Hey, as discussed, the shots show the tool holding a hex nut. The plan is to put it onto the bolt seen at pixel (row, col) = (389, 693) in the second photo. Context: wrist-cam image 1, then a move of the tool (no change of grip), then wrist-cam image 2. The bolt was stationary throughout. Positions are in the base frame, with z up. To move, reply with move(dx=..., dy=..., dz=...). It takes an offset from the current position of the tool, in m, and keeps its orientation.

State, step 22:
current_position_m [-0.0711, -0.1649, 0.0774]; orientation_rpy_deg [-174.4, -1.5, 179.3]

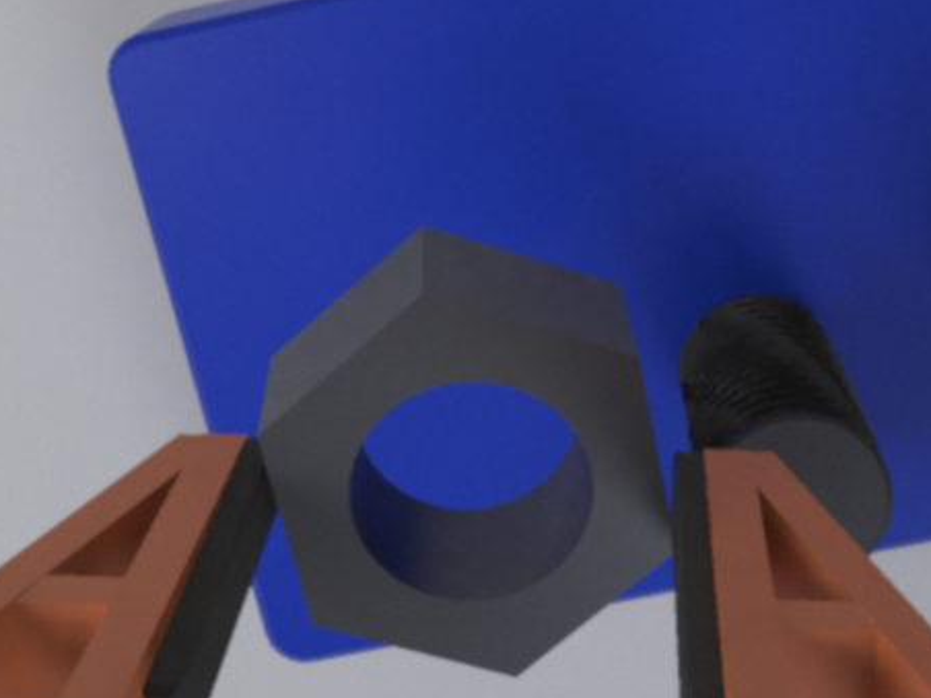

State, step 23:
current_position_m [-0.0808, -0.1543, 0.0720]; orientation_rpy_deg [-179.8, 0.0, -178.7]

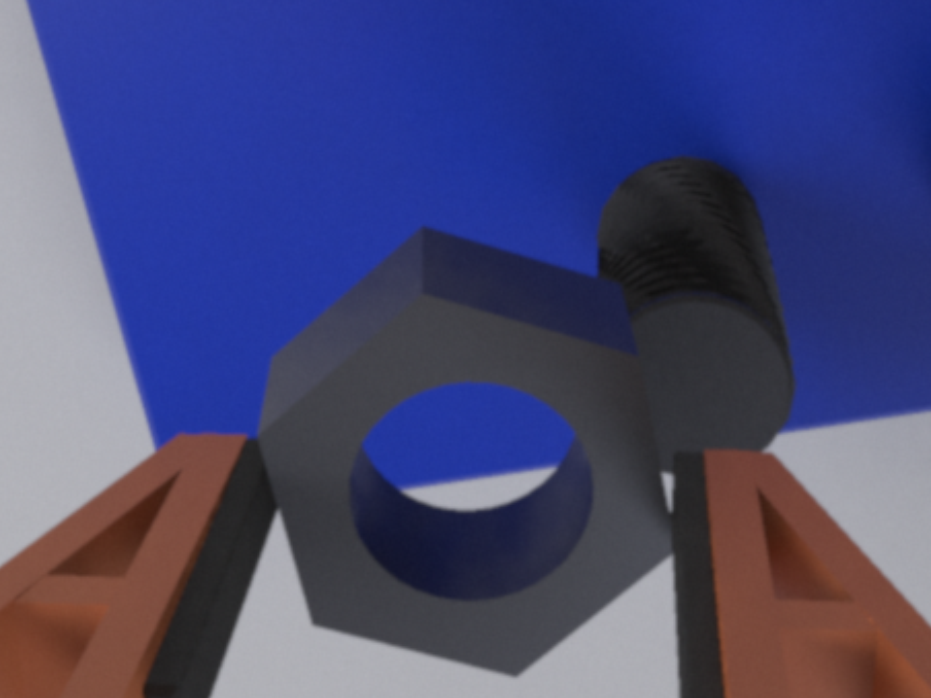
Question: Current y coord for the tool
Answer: -0.1543
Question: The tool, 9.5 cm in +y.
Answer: move(dx=0.0000, dy=0.0950, dz=0.0000)
